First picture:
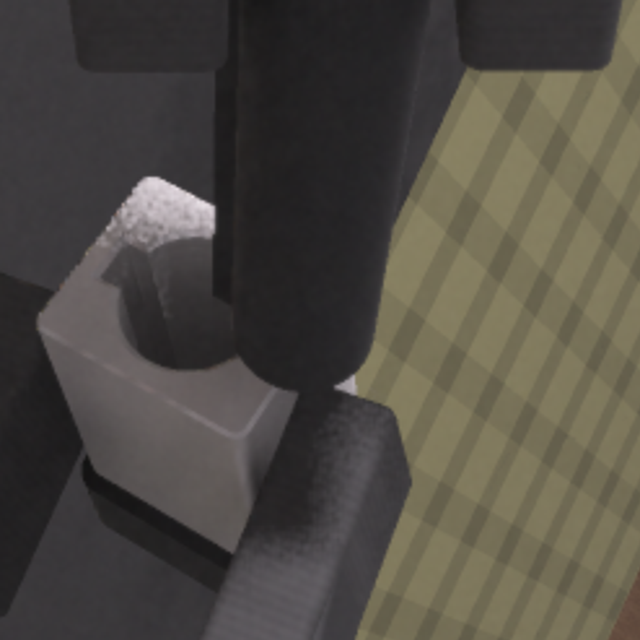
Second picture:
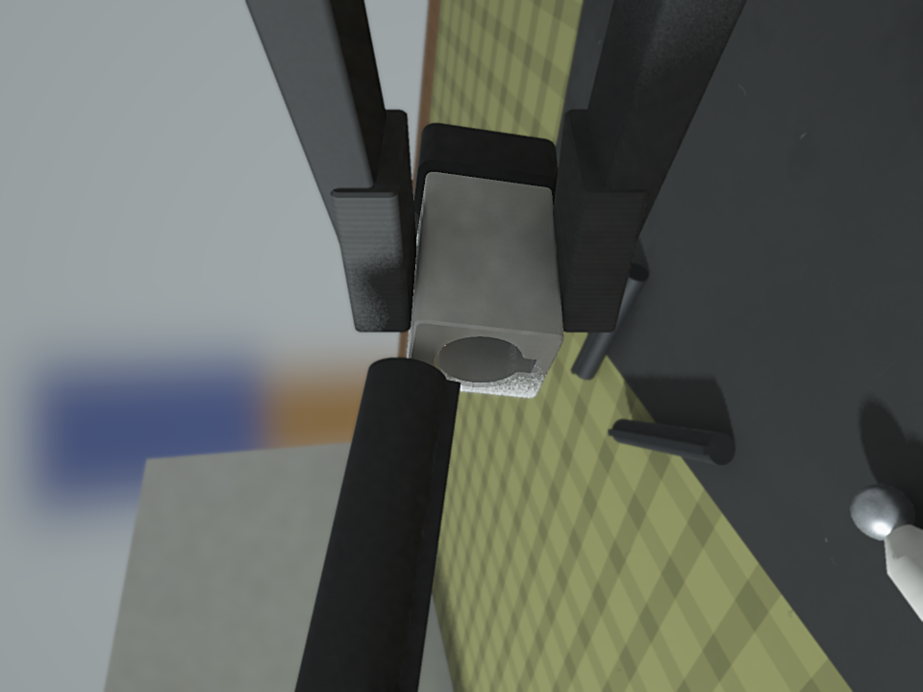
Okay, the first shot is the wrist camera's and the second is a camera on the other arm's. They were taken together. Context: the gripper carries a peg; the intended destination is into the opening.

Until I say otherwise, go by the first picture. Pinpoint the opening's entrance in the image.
(191, 299)
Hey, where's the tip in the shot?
(302, 326)
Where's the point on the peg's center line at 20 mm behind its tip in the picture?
(314, 208)
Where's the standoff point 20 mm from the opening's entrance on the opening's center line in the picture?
(163, 184)
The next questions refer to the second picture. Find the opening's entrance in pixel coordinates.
(480, 363)
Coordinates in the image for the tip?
(407, 378)
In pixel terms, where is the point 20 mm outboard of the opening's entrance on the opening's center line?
(479, 479)
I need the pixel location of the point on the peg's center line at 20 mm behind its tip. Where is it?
(384, 499)
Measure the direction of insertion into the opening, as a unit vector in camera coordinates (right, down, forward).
[0.02, -0.81, 0.58]
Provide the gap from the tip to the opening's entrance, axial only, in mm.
3.3
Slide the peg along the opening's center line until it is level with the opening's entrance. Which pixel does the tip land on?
(408, 360)
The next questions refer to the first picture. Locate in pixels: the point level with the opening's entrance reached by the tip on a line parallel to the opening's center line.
(305, 343)
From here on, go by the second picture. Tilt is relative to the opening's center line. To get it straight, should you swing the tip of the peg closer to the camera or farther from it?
farther
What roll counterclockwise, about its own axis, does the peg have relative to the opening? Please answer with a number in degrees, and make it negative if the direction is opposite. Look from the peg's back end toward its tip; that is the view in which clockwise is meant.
+1
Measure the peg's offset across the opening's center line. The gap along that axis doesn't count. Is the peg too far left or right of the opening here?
left
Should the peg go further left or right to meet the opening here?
right
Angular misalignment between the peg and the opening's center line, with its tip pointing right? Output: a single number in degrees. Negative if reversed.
+5
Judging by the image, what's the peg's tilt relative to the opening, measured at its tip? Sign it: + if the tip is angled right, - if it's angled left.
5°
